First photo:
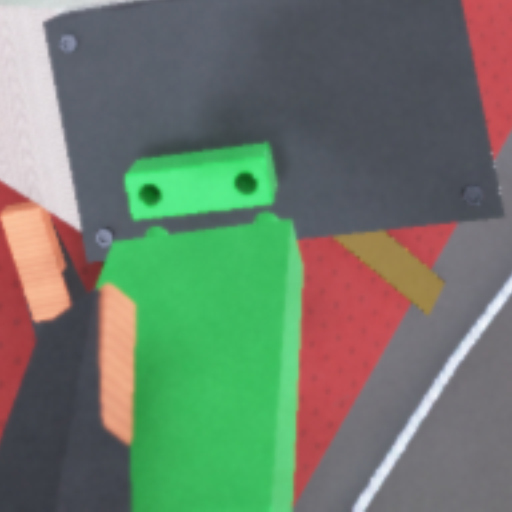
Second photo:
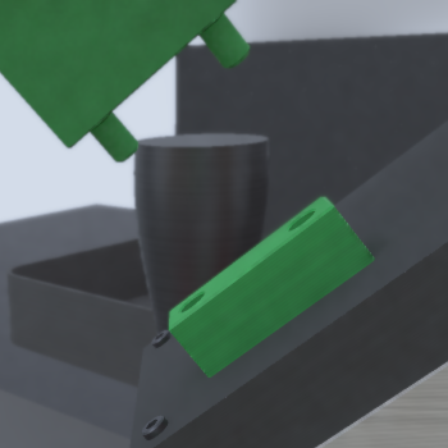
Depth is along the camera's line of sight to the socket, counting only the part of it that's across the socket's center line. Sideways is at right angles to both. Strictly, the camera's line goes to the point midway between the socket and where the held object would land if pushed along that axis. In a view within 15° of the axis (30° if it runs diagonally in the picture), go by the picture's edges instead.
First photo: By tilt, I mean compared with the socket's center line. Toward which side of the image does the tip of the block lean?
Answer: Left

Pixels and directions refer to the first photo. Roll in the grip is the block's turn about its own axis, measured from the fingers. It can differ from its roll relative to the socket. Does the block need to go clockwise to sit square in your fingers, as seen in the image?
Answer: No

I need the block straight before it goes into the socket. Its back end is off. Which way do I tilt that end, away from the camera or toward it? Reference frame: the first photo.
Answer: Toward the camera.

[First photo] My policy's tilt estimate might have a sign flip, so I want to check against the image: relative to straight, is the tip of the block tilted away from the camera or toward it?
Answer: The tip is tilted toward the camera.

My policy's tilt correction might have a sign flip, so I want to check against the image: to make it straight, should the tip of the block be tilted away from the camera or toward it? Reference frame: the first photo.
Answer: The tip should be tilted away from the camera.

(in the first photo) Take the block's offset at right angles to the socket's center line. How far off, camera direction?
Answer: 4.2 mm too close to the camera.

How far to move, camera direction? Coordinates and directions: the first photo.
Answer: 4.2 mm away from the camera.

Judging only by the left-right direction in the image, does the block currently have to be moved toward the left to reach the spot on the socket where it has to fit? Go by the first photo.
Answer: Yes

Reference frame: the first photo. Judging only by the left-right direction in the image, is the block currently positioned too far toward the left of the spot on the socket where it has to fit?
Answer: No

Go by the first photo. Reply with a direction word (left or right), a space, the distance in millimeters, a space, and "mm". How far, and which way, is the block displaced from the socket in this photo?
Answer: right 5.6 mm
